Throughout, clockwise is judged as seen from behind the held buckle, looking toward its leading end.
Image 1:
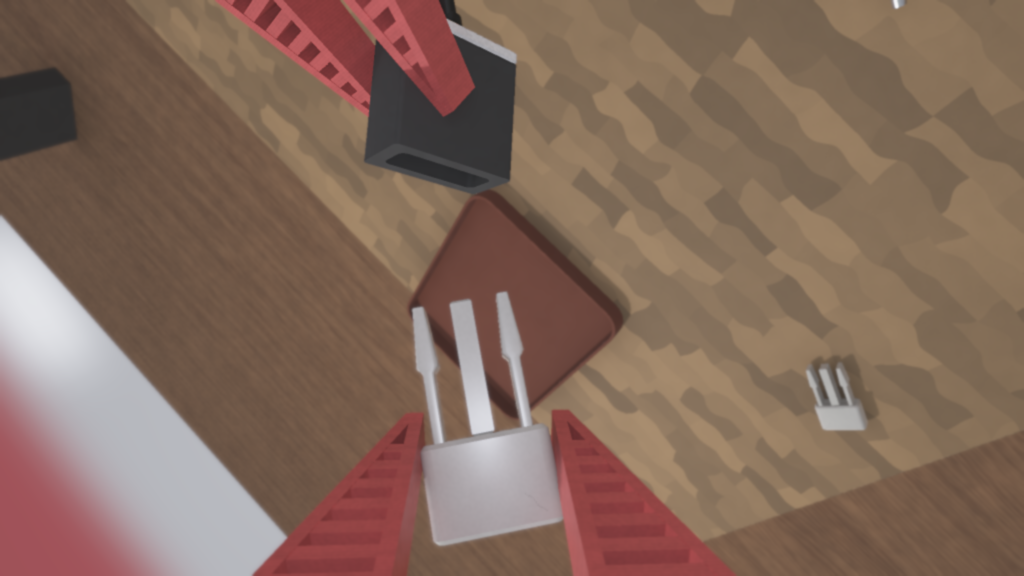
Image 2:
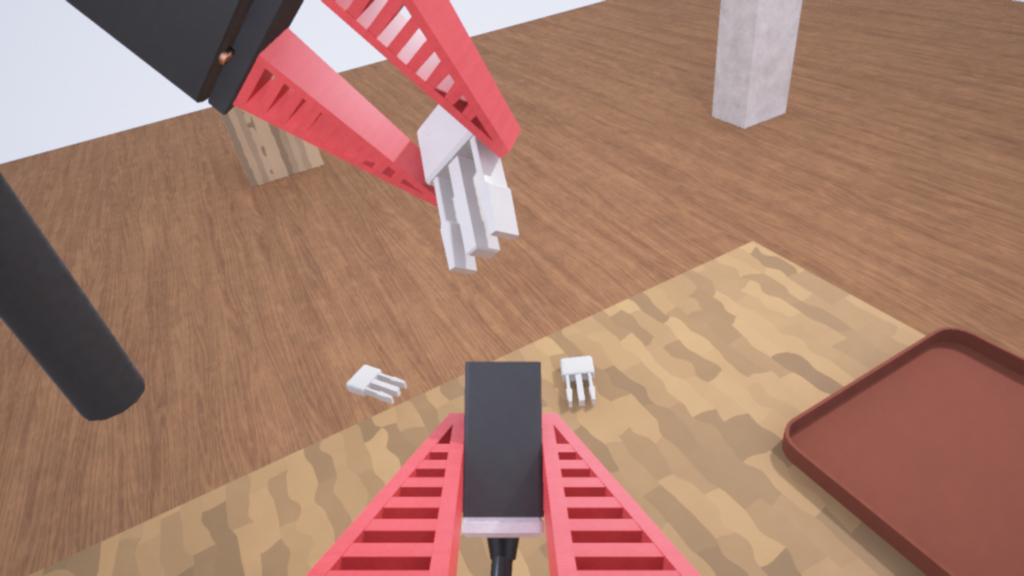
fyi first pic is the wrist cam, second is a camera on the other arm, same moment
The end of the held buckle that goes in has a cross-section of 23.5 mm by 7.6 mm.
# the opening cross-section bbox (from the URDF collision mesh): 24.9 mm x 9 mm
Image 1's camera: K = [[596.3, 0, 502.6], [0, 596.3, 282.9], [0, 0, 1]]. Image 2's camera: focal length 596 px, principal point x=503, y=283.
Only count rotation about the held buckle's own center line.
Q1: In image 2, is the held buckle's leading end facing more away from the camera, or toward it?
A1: toward
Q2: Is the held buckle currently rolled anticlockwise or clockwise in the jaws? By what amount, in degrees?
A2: 0°
